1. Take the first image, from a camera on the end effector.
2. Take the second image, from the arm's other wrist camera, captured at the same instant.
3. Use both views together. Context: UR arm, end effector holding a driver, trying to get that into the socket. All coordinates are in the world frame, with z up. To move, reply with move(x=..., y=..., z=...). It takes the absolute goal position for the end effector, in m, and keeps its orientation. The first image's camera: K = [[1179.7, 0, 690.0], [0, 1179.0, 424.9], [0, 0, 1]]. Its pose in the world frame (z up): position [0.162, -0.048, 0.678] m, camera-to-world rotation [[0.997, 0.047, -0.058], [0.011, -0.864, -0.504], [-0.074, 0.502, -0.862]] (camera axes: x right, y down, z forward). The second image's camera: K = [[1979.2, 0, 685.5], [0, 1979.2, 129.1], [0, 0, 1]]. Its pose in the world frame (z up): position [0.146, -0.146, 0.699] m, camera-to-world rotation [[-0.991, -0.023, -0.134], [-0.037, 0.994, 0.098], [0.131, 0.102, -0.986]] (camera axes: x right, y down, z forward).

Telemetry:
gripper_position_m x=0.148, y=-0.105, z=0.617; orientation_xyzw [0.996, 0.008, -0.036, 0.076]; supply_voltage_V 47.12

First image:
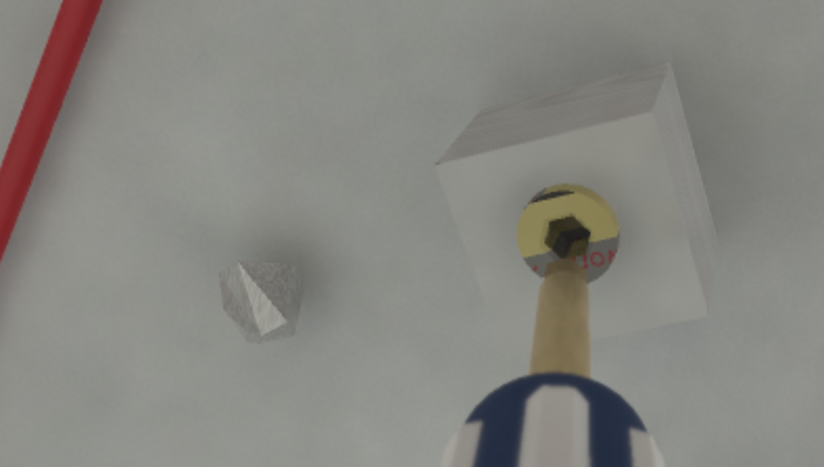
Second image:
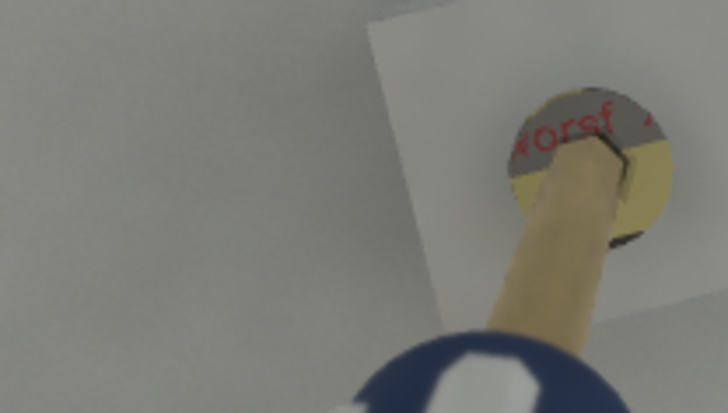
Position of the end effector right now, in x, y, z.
x=0.148, y=-0.105, z=0.617
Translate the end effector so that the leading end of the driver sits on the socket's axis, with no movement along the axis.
move(x=0.146, y=-0.103, z=0.617)
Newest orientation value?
[0.996, 0.008, -0.036, 0.076]
